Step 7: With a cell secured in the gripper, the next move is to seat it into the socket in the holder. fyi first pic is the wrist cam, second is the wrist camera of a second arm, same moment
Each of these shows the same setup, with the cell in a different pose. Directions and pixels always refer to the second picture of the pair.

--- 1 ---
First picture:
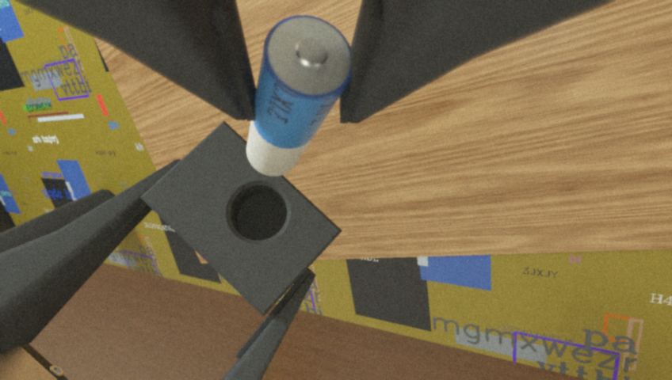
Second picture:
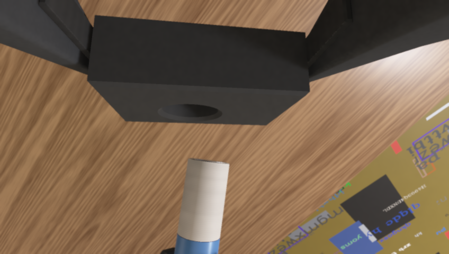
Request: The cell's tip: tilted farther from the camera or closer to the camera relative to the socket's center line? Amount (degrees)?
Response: closer, 7°
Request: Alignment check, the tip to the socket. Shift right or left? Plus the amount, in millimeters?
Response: left, 6.1 mm
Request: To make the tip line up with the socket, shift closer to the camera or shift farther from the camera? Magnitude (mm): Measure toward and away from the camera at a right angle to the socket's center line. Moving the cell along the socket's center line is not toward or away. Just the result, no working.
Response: closer, 14.4 mm

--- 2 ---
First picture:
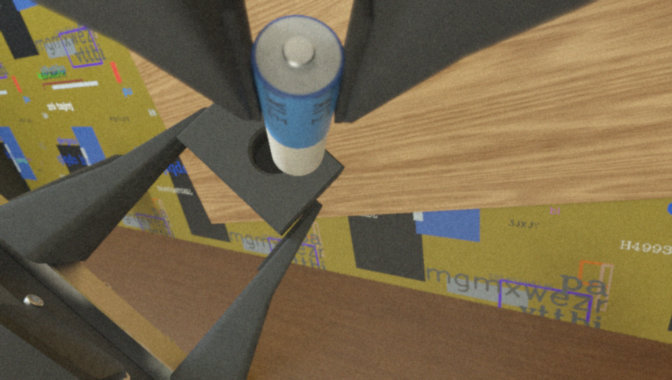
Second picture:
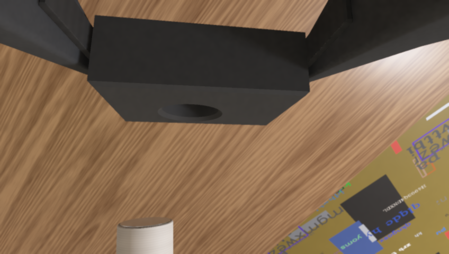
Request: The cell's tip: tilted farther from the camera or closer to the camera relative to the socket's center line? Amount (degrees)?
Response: closer, 3°
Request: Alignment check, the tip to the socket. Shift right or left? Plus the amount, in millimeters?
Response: right, 11.1 mm

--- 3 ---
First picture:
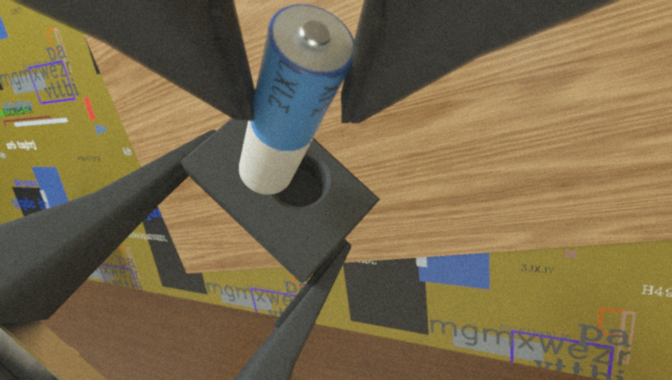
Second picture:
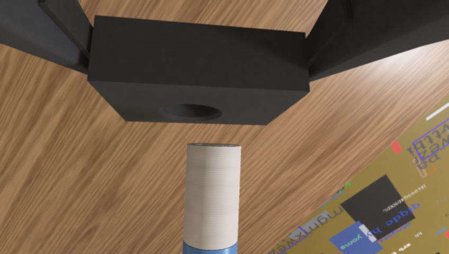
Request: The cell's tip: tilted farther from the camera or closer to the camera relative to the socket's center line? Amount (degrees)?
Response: closer, 11°
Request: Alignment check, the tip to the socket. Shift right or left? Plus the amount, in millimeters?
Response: left, 6.8 mm
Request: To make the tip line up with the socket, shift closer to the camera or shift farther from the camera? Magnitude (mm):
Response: farther, 7.0 mm

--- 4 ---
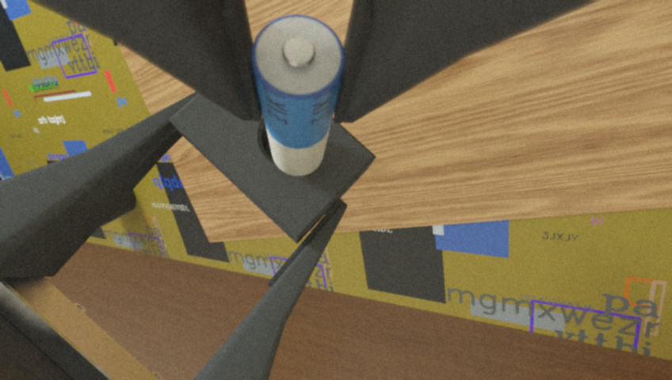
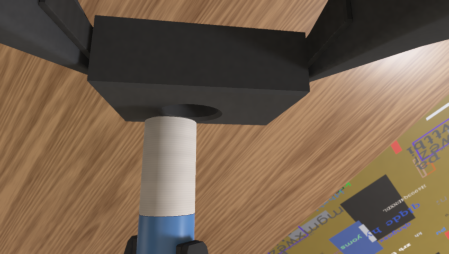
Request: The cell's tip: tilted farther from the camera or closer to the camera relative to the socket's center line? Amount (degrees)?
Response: 0°
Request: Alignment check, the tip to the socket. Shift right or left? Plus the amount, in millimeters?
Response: right, 5.4 mm
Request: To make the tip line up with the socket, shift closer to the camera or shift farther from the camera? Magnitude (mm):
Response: farther, 2.4 mm

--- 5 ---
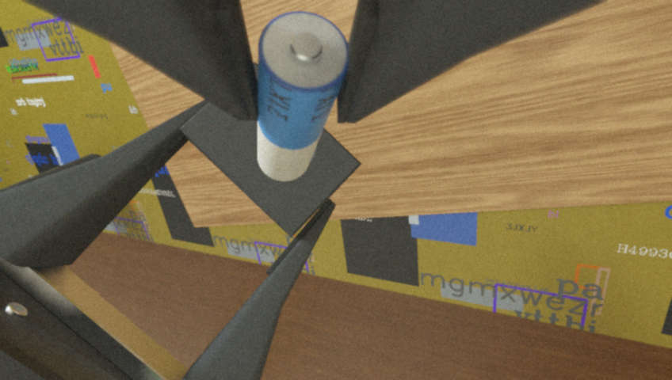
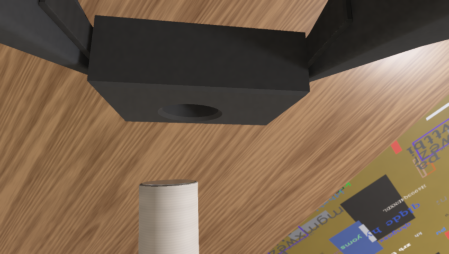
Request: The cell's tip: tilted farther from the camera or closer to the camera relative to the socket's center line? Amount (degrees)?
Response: closer, 6°
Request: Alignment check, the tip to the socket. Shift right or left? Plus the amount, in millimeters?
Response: right, 5.2 mm
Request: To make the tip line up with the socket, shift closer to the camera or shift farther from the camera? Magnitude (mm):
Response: farther, 7.5 mm
